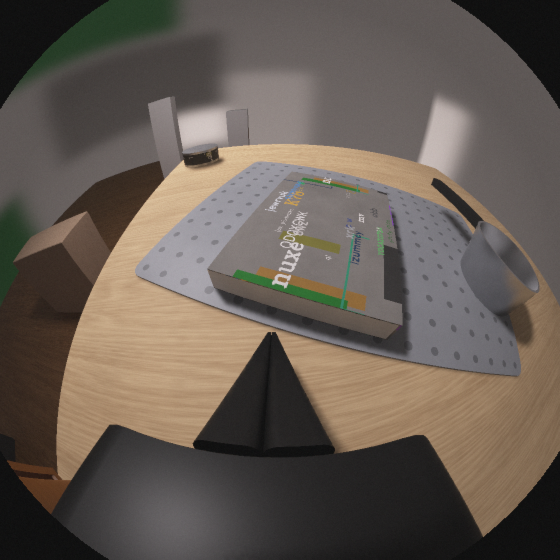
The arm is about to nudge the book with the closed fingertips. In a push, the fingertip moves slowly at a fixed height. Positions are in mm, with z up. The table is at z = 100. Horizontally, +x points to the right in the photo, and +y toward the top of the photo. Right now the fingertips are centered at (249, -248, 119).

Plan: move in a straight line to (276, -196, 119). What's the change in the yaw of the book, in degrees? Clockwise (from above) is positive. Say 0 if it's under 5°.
0

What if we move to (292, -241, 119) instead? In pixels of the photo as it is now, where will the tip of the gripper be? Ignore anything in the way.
(338, 325)
